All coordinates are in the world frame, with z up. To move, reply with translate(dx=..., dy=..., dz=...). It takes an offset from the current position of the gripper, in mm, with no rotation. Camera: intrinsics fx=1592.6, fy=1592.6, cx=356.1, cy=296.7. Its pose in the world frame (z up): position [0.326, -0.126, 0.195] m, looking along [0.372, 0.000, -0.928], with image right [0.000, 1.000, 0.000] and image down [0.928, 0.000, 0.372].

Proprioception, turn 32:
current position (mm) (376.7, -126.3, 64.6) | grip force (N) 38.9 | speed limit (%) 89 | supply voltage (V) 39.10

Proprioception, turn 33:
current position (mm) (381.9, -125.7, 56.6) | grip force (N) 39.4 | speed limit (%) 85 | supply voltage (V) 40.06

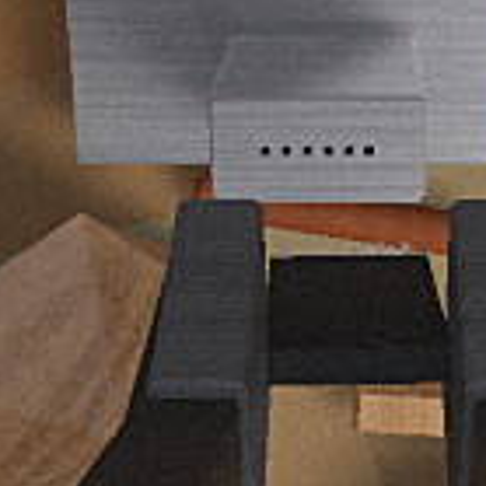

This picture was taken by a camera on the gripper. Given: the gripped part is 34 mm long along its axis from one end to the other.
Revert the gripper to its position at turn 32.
translate(dx=-5.2, dy=-0.6, dz=8.0)
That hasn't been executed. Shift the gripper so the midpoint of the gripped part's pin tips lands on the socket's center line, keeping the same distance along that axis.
translate(dx=-2.6, dy=-3.6, dz=0.0)
